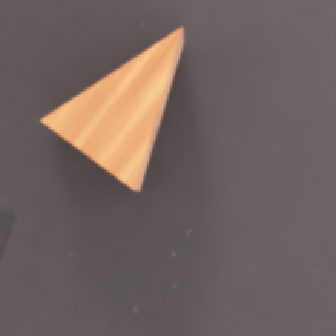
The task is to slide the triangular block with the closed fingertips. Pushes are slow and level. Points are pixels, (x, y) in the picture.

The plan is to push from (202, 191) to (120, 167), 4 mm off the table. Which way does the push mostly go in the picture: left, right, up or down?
left

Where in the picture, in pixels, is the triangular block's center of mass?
(122, 116)

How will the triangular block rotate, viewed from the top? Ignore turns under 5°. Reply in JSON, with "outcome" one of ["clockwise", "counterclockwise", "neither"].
{"outcome": "clockwise"}
